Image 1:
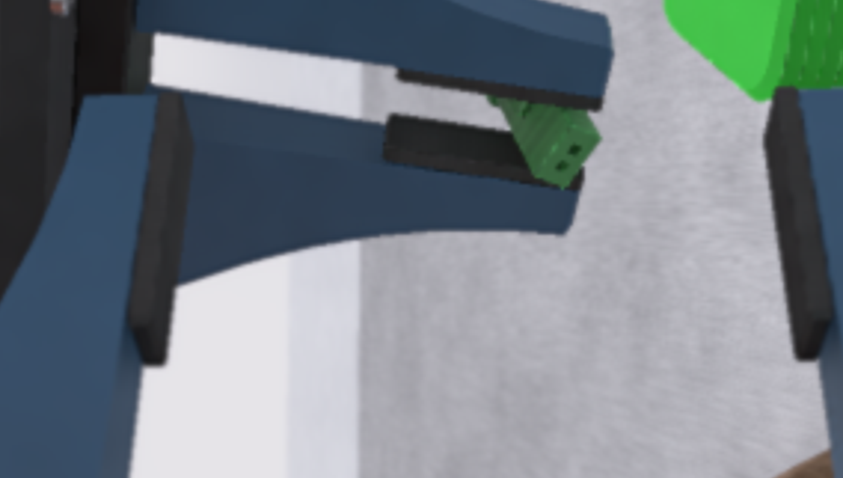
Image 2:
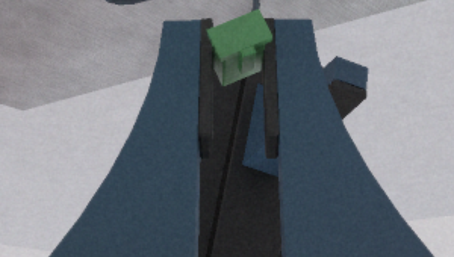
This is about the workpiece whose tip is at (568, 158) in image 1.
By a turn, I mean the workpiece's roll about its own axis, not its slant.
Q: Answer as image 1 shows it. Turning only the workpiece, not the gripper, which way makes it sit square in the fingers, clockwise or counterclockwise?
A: counterclockwise
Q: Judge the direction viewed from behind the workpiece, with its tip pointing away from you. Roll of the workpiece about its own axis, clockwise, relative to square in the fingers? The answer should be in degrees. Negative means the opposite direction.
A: -24
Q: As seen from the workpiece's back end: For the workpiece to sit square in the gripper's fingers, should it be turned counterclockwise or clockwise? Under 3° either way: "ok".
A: clockwise
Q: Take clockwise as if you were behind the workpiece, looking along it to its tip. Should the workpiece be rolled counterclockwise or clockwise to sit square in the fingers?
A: clockwise
